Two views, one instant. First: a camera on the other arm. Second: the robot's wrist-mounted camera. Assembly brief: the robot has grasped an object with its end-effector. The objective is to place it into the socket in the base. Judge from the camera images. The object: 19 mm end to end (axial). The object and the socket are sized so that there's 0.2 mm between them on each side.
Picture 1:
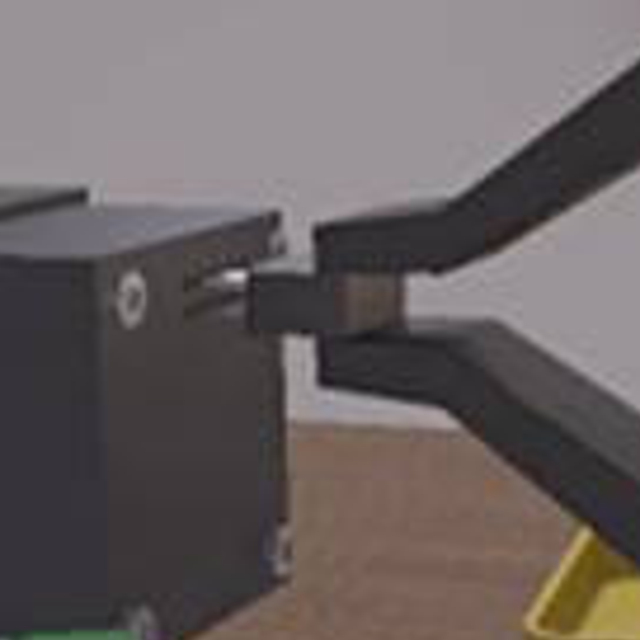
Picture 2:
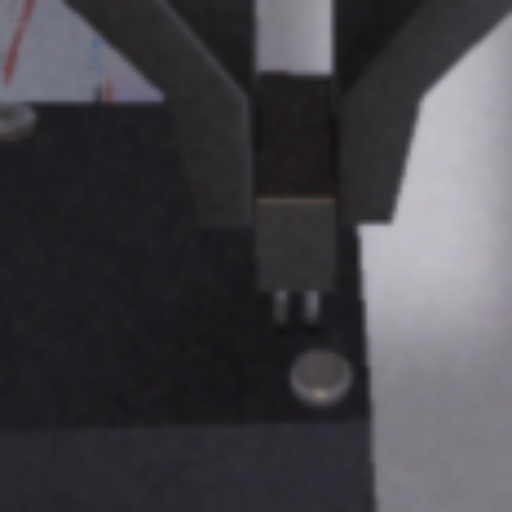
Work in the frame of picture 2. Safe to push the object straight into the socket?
Yes. It's lined up and straight, so guide it straight in.
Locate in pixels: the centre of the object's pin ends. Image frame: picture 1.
[232, 289]
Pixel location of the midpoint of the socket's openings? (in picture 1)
[216, 289]
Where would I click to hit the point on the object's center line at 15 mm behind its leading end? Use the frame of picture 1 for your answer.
[343, 293]
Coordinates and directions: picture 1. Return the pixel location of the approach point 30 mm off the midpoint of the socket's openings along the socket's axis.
[441, 296]
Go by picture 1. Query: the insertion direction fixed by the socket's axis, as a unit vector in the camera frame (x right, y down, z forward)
[-0.94, -0.04, 0.33]
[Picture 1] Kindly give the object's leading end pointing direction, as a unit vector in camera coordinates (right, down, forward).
[-0.94, -0.04, 0.33]
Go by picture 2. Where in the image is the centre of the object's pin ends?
[295, 261]
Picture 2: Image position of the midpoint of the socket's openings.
[296, 273]
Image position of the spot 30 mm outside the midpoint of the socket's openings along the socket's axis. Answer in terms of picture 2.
[294, 65]
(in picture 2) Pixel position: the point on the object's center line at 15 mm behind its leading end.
[295, 163]
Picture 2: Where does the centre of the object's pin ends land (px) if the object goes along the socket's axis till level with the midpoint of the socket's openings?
[296, 274]
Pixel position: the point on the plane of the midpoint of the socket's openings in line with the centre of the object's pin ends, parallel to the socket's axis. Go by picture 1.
[217, 289]
